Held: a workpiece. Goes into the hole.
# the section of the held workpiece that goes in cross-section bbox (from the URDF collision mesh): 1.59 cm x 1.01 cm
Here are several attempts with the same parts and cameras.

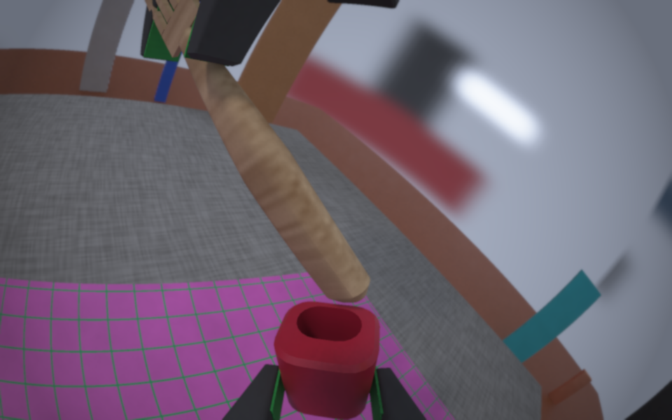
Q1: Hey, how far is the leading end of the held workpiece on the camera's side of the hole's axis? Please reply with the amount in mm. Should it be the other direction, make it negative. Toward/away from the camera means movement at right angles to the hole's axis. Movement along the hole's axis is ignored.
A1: -7.2
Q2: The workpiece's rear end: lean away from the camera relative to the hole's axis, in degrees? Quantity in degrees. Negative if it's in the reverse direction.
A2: 1.1
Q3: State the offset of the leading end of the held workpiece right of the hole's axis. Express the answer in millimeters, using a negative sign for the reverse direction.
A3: 7.0

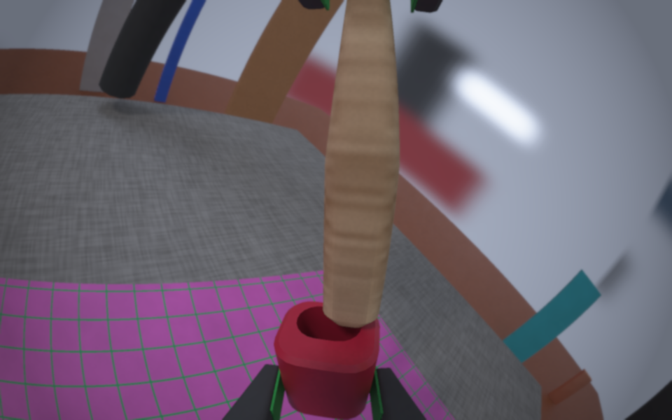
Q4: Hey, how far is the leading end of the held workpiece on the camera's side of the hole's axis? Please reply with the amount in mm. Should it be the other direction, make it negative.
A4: 0.3
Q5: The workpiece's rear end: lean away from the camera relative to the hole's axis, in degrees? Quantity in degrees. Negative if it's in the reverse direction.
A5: 0.4
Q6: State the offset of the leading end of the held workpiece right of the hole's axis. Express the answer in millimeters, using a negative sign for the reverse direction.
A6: 6.1

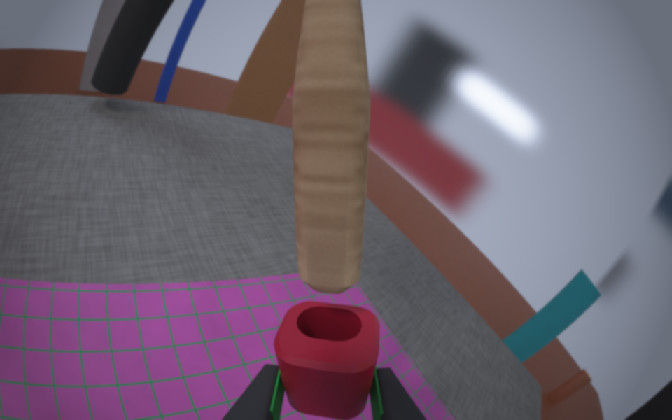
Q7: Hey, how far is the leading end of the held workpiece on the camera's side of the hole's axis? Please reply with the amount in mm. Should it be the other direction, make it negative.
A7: 0.0
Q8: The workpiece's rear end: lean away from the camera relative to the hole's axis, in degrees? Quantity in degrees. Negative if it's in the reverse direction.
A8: 0.0
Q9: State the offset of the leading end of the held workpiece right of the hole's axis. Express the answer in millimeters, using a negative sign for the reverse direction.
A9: 0.0

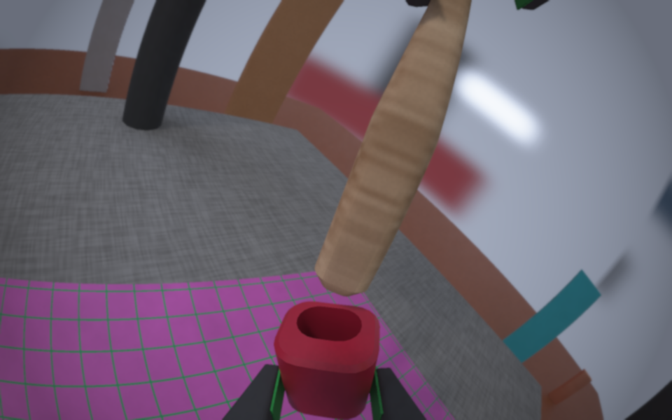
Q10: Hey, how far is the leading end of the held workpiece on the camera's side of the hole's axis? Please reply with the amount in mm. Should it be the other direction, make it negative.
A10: -3.6
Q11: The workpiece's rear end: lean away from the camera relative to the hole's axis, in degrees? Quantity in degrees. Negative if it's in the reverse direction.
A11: -0.9
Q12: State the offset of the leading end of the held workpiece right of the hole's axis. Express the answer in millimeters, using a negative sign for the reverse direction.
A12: 2.2

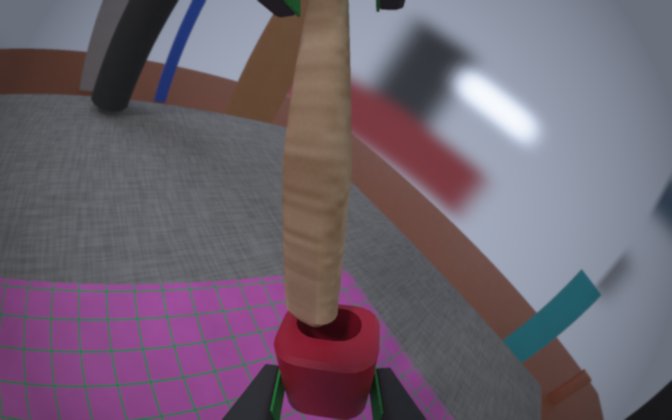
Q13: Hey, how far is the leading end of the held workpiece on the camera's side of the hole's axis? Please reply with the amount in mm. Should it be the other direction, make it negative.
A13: -1.5
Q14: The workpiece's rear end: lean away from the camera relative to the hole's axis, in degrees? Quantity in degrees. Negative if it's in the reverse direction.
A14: -0.6
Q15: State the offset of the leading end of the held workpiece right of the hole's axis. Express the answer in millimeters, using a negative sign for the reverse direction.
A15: -5.4

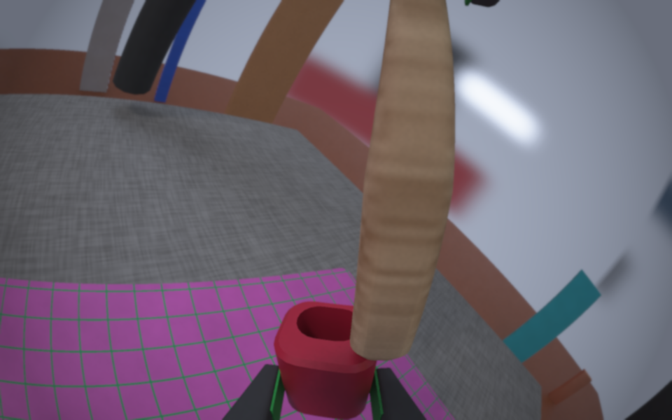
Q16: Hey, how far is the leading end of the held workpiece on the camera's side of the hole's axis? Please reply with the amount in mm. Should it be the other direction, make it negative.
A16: 10.0
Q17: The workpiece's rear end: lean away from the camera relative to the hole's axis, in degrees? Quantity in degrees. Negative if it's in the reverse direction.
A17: -0.1
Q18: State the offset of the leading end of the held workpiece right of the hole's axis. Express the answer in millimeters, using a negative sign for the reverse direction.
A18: 14.7

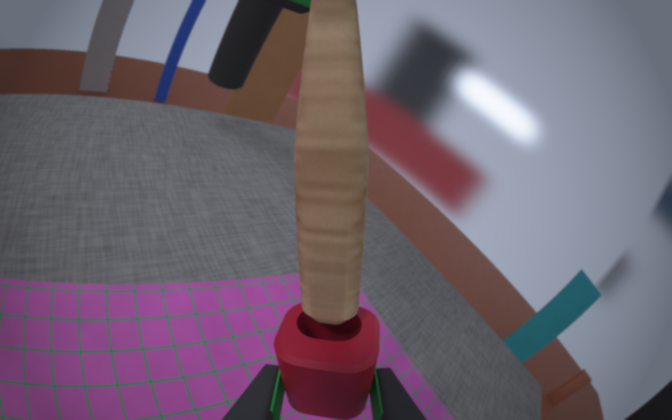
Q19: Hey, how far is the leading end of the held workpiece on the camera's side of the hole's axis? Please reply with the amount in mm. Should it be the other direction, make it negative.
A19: 0.1
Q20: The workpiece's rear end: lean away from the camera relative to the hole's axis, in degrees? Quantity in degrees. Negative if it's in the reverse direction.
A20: 0.0
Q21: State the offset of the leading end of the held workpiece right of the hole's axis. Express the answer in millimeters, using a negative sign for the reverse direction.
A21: 0.2

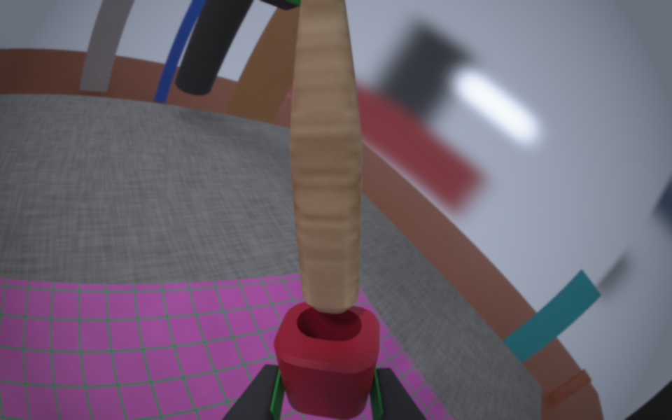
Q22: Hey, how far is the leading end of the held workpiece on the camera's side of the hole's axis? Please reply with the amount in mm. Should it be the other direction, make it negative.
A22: -1.9
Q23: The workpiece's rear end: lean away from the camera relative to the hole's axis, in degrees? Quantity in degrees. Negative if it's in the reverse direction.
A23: 0.3
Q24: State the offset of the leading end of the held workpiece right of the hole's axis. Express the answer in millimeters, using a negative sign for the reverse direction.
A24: 0.5
